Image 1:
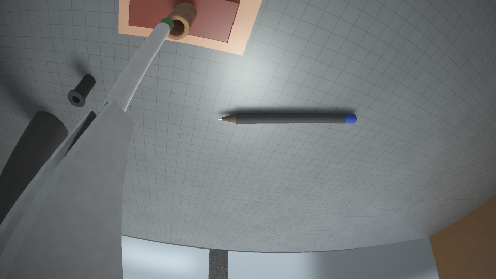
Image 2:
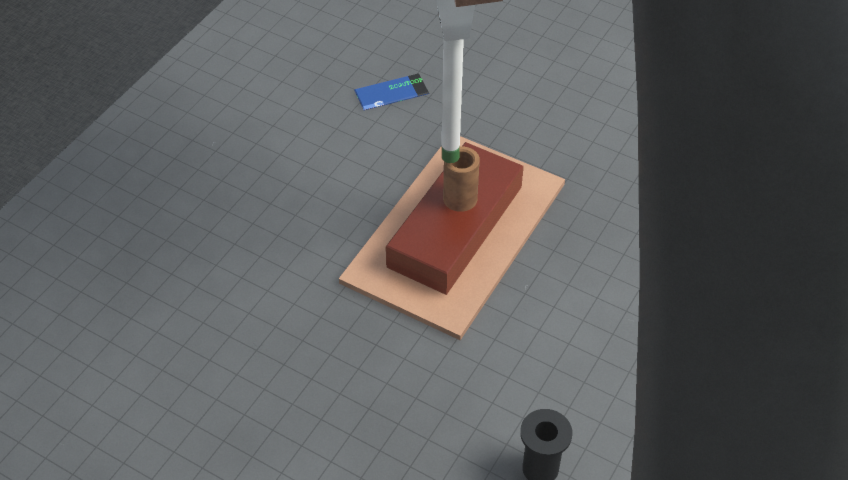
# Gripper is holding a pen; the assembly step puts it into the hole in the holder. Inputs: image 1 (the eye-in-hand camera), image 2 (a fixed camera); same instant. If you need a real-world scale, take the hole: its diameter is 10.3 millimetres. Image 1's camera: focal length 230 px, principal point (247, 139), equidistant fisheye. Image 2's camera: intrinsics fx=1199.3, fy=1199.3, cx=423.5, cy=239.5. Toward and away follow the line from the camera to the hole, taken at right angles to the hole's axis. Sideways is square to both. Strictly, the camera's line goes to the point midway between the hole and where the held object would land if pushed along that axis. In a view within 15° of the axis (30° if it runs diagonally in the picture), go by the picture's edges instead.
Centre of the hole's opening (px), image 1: (175, 28)
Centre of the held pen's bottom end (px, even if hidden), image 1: (167, 23)
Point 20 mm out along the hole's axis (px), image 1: (166, 43)
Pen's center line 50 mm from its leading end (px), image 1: (133, 72)
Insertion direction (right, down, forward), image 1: [-0.02, -0.76, 0.65]
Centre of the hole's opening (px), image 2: (461, 158)
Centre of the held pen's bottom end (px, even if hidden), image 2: (450, 158)
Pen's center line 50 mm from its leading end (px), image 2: (452, 73)
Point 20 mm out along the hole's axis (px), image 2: (462, 126)
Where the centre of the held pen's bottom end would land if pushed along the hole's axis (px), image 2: (450, 162)
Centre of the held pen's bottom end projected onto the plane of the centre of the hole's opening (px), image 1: (168, 21)
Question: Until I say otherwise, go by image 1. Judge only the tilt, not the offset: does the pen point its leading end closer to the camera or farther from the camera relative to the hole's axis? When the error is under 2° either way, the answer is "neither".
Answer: neither
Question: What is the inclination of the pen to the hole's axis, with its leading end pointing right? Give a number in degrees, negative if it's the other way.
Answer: 0
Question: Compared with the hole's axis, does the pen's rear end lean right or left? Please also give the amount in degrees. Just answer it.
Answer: 0°
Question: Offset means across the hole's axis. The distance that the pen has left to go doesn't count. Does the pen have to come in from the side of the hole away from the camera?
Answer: No
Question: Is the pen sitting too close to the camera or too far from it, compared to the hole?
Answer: Too close
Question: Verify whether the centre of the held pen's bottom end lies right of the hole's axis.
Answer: No
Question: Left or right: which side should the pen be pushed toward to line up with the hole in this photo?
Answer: right
